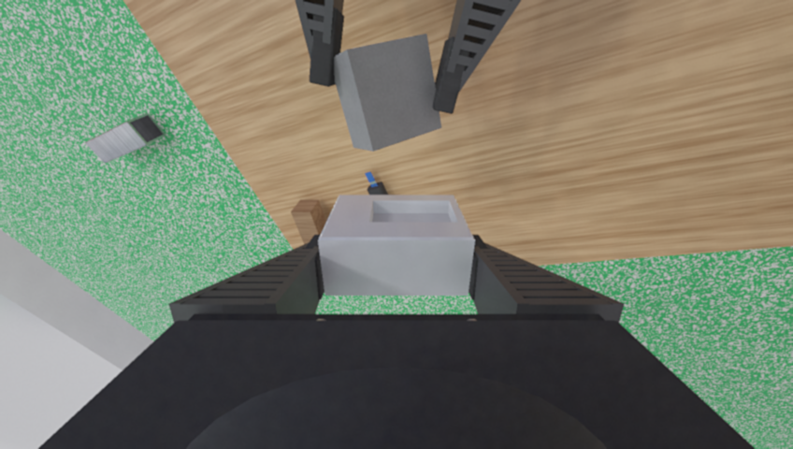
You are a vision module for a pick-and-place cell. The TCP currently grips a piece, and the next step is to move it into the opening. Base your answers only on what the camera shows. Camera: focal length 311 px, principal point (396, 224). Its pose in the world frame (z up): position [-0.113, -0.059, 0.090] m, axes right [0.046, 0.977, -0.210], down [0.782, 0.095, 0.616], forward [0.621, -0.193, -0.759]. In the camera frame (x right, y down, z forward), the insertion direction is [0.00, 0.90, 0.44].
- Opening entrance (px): (412, 210)
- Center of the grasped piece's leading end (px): (396, 138)
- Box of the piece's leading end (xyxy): [353, 127, 441, 151]
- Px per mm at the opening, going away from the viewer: 1.0
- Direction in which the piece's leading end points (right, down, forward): [0.22, 0.88, 0.42]
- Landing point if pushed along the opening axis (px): (396, 199)
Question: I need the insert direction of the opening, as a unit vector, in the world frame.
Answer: [0.98, 0.00, 0.22]
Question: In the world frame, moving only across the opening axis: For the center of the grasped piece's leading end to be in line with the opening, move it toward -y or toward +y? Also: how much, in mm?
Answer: 9.1 mm +y
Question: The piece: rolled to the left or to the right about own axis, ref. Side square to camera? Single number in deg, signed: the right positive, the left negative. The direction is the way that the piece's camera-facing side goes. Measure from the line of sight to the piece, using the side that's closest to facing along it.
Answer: 27
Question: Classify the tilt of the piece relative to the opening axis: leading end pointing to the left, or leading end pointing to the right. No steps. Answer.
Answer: Right
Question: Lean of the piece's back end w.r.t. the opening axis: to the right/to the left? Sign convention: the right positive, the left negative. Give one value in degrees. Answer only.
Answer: -13
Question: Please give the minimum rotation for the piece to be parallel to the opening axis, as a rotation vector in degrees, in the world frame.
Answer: [3, -2, -12]
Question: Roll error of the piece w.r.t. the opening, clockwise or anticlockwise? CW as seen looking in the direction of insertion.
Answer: Anticlockwise
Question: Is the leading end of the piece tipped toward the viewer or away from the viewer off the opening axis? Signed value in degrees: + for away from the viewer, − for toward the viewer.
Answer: -1
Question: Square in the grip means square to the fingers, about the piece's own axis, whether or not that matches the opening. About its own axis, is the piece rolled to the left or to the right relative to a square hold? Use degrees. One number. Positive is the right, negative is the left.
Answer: 29
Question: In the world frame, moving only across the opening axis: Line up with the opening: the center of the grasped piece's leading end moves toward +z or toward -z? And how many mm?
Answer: 11.0 mm +z
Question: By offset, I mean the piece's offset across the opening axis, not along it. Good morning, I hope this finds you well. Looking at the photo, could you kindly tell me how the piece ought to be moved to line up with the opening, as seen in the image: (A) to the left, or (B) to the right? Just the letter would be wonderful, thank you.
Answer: B
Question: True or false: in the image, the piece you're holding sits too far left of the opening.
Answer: True
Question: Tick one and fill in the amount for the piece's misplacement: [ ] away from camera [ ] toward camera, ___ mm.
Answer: Away from camera, 12.7 mm
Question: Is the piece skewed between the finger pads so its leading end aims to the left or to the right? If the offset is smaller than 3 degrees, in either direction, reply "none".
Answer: Right
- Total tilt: 13 degrees
